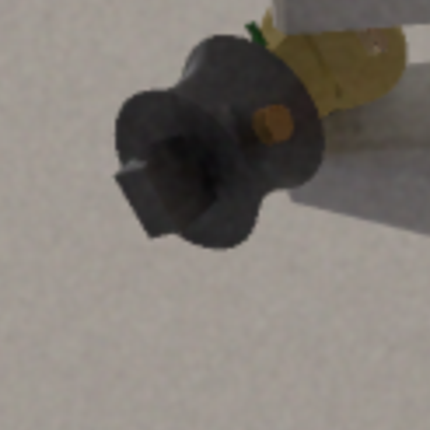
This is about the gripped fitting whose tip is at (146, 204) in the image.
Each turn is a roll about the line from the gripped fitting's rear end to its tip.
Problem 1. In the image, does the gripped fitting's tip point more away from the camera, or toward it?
Toward
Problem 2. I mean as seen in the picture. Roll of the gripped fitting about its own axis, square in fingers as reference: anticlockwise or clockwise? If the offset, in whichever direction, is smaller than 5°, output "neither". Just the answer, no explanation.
Anticlockwise
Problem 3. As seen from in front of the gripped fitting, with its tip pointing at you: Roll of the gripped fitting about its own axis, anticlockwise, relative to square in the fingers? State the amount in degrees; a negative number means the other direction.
31.9
